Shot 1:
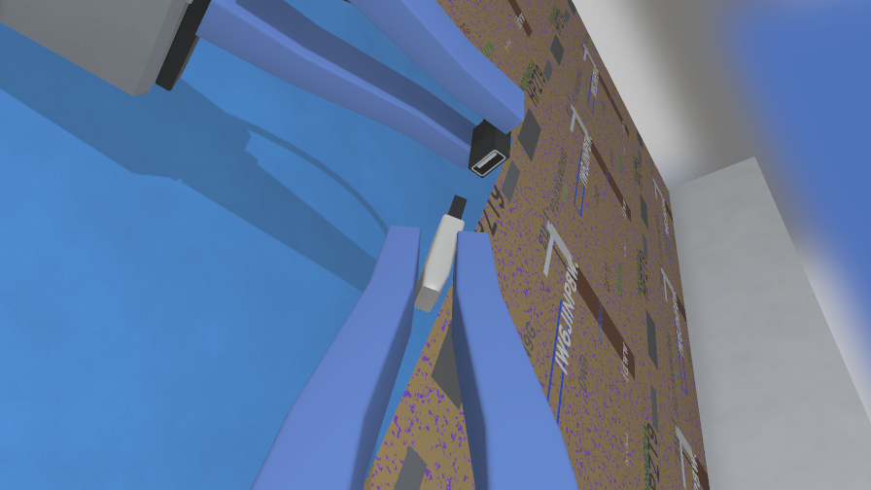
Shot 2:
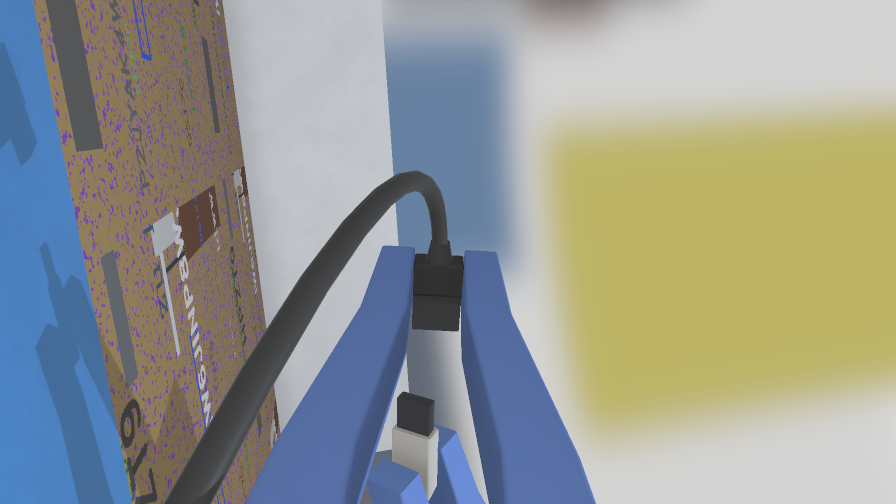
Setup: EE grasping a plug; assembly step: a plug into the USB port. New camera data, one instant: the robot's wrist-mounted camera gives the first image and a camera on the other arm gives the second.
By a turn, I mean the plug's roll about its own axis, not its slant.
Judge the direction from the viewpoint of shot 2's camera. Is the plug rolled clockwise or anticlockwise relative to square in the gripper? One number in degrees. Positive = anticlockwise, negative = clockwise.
+13.6
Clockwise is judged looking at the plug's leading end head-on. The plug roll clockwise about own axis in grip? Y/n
No
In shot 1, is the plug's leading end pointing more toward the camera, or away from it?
Away
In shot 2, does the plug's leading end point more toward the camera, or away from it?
Toward
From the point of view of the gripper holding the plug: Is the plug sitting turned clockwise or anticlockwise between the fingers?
Clockwise
